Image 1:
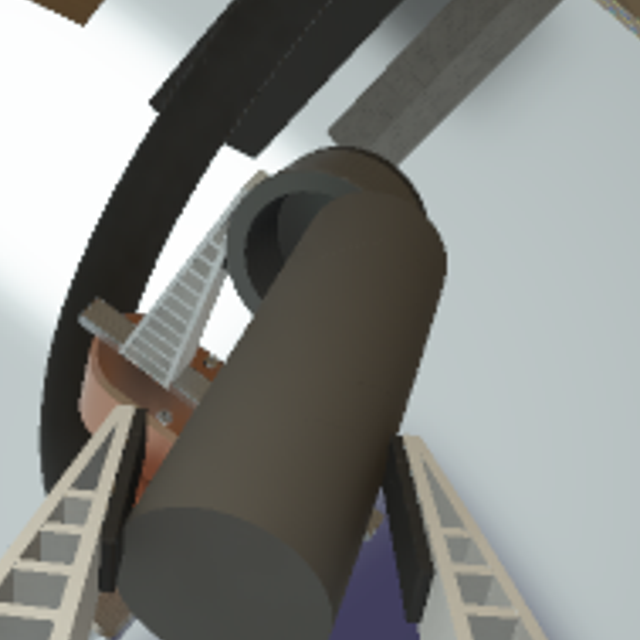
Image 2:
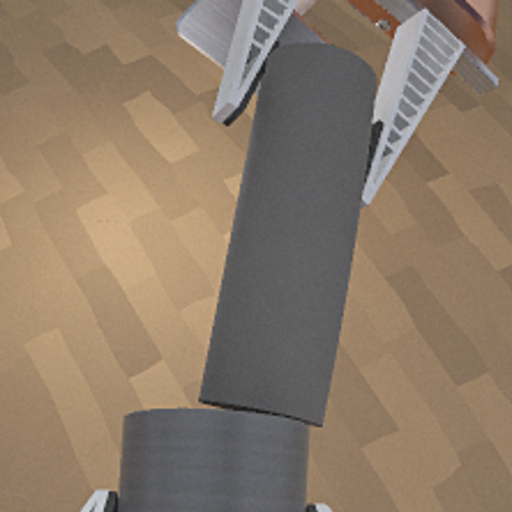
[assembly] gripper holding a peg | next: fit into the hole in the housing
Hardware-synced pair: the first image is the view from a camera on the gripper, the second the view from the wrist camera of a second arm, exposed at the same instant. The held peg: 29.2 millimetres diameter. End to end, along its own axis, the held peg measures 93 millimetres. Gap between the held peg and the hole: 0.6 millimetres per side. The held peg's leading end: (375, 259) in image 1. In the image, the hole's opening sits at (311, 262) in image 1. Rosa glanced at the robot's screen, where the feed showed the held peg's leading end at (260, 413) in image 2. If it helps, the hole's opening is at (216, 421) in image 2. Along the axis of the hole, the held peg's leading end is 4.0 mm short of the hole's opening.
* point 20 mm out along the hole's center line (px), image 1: (278, 293)
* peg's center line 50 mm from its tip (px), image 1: (310, 400)
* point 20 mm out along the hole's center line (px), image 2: (221, 331)
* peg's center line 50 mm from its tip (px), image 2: (297, 214)
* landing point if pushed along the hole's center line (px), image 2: (259, 430)
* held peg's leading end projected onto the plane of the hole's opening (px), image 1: (380, 253)

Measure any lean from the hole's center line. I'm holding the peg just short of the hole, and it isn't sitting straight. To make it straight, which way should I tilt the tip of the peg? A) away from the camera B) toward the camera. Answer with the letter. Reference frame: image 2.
B

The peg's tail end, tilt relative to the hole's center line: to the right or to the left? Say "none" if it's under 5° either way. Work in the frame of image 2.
right

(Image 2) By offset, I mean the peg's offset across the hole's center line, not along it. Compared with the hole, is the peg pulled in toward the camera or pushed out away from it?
Pushed out

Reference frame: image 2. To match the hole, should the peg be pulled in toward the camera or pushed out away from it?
Pulled in

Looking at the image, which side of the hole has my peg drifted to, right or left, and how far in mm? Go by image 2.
Right, 9.5 mm

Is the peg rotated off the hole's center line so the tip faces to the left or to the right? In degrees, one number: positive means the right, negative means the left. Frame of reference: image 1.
-4

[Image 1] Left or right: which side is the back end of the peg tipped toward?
Right

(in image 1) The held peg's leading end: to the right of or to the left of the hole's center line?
right

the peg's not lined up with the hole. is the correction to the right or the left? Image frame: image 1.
to the left
